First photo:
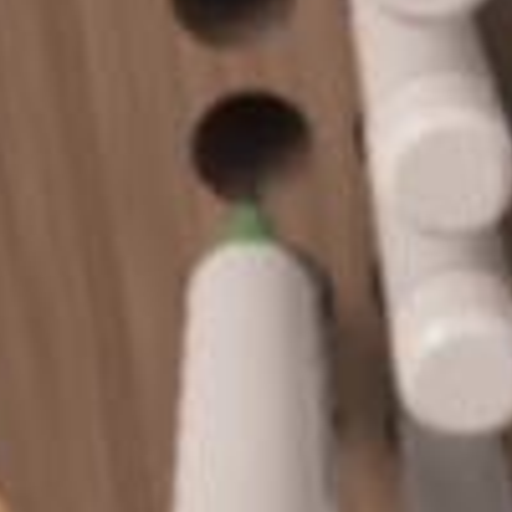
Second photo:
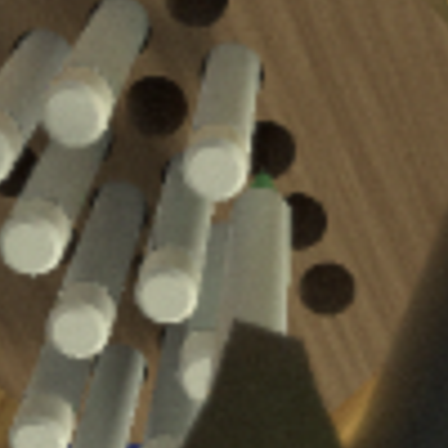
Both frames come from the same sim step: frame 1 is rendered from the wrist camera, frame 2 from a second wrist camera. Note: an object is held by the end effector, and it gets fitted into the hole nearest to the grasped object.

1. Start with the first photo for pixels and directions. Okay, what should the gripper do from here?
It's lined up and straight, so push it straight in.
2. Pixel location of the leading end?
(251, 198)
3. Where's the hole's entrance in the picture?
(252, 149)
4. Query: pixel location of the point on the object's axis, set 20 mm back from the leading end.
(251, 294)
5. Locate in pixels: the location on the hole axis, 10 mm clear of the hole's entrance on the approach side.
(252, 189)
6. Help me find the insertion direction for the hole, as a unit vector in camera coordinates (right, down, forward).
[0.00, -0.33, 0.94]
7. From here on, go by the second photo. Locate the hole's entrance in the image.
(265, 150)
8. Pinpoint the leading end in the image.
(264, 171)
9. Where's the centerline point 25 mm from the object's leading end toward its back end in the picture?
(259, 225)
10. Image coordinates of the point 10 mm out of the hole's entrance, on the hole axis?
(264, 169)
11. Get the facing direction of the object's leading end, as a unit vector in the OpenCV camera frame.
[-0.01, -0.50, 0.87]
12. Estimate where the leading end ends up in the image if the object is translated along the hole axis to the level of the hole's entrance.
(265, 149)
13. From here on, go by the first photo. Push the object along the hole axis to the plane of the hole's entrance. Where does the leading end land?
(251, 150)
